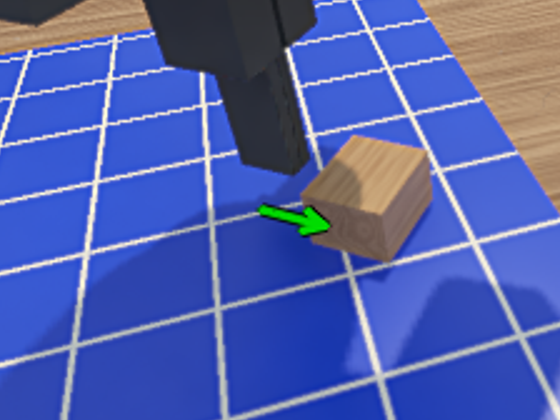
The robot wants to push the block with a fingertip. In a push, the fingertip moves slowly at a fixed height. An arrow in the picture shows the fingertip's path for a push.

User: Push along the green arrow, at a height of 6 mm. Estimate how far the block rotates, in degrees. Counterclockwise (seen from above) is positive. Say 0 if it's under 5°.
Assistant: 28
